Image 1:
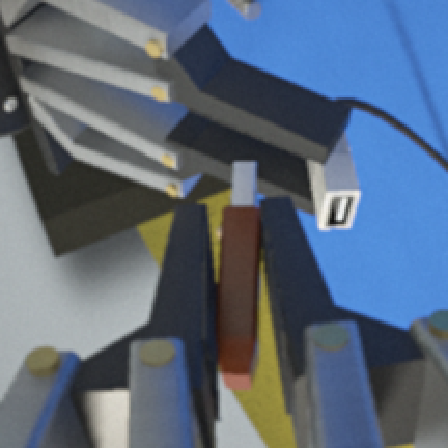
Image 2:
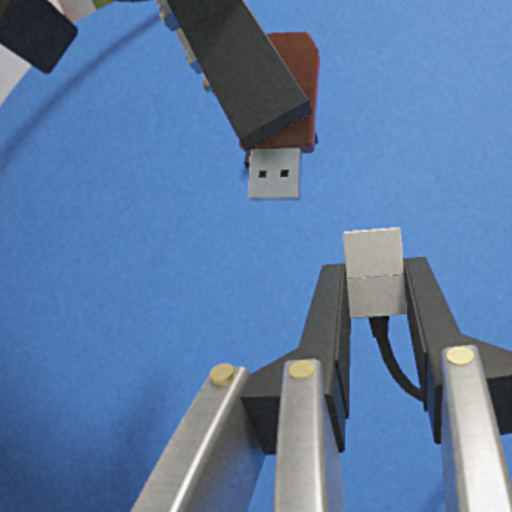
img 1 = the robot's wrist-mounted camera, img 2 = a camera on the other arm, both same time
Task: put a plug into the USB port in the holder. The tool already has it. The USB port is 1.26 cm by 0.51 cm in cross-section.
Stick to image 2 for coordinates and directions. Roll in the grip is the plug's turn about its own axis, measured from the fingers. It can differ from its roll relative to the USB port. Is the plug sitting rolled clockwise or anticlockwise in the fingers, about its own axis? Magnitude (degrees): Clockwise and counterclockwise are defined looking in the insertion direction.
0°
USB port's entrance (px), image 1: [339, 211]
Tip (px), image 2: [274, 199]
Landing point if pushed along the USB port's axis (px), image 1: [244, 158]
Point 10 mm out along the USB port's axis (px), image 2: [369, 199]
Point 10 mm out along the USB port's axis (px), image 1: [345, 244]
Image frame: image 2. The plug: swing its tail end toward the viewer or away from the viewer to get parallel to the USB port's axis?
Away
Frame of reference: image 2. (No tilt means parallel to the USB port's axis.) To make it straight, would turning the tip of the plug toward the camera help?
Yes
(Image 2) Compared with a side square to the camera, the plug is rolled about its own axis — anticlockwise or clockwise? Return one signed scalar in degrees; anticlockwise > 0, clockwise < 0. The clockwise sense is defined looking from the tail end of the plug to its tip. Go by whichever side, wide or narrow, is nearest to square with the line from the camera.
-12
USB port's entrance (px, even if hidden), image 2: [371, 232]
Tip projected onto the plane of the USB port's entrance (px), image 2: [274, 221]
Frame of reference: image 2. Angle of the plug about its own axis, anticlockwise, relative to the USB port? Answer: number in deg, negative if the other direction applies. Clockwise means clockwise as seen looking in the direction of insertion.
3
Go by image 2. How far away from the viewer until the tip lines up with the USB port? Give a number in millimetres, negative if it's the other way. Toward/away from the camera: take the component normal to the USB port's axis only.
21.7
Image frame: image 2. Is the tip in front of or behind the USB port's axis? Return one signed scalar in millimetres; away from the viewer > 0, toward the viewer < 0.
-21.7
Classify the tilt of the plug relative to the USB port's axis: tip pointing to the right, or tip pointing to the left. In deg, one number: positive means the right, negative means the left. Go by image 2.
-4
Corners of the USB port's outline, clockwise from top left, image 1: [332, 197], [353, 196], [345, 224], [326, 226]
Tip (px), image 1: [245, 177]
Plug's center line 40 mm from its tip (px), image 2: [286, 49]
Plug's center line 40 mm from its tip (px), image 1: [237, 361]
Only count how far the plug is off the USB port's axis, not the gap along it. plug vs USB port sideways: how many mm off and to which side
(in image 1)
20.2 mm, left
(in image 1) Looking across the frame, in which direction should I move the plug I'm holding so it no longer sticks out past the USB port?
To the right.
